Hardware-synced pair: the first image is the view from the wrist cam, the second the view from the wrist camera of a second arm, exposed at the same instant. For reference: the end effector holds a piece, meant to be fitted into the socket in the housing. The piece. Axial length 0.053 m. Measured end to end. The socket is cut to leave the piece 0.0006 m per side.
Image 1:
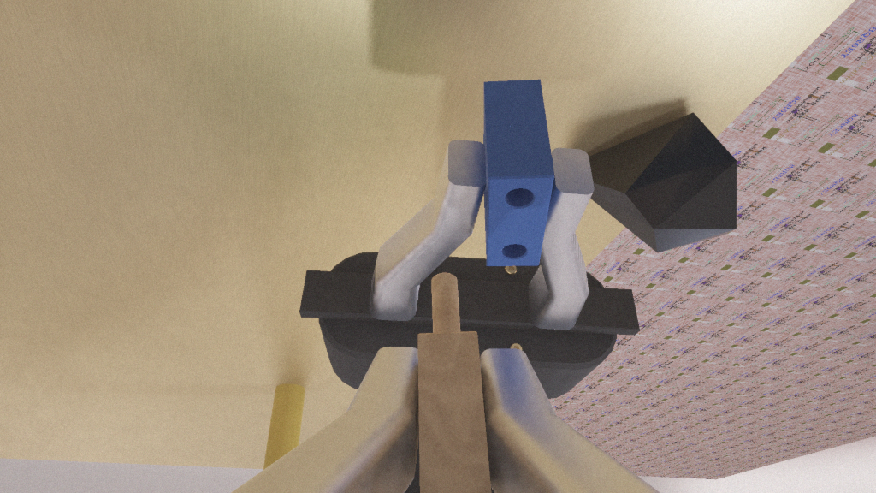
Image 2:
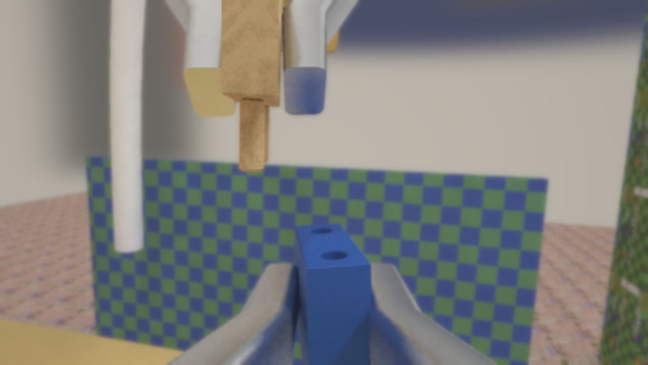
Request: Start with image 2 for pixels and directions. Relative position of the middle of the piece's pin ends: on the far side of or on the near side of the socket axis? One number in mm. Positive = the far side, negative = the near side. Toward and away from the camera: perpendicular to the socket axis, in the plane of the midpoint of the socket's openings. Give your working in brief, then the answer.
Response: Image 2: tip at [255, 166], socket at [326, 241]
Image 1: tip at [444, 302], socket at [516, 227]
Let g be the gap along the axis, d the offset away from image 2's camera, and s the offset to the right in image 2
s ≈ -17.5 mm
In image 2 it looks 18.8 mm out along the axis: 0.96 g + 0.29 d + 0.03 s = 18.8
In image 1 it looks 15.7 mm out along the axis: 0.8 g - 0.59 d + 0.1 s = 15.7
Solving: g = 20.6 mm, d = -1.6 mm
Final answer: -1.6
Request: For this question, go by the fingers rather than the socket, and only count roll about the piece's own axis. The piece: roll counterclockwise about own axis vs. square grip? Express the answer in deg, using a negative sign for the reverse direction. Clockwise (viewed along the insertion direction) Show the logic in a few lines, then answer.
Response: Across its tip, its midline runs from [244, 165] to [266, 166]
Square in the fingers, that would run from [244, 165] to [266, 166]
So it's rolled about 0°
Final answer: 0
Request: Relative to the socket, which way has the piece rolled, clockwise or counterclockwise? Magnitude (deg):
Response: Clockwise, 3 degrees
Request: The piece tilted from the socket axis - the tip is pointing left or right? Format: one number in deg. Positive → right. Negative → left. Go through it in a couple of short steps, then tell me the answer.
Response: Tip at [255, 166]
30 mm back along its center line: [257, 40]
If it were straight, that would be at [249, 40]
The difference has a component of 7.6 px right
At about 4.26 px/mm, that's 7.6 / 4.26 = 1.8 mm
Its back end leans asin(1.8 / 30) = 3° that way, so its tip points left
Final answer: -3
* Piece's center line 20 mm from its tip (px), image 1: [448, 388]
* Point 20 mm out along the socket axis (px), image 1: [522, 298]
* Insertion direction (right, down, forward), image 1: [0.02, -0.82, 0.57]
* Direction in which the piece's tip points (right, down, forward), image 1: [-0.04, -0.82, 0.58]
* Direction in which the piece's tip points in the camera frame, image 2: [-0.04, 0.99, 0.14]
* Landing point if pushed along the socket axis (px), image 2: [259, 246]
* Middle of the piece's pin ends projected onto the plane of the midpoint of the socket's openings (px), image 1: [445, 230]
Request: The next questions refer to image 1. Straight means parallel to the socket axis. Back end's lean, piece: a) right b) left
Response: a
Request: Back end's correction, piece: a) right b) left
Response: b
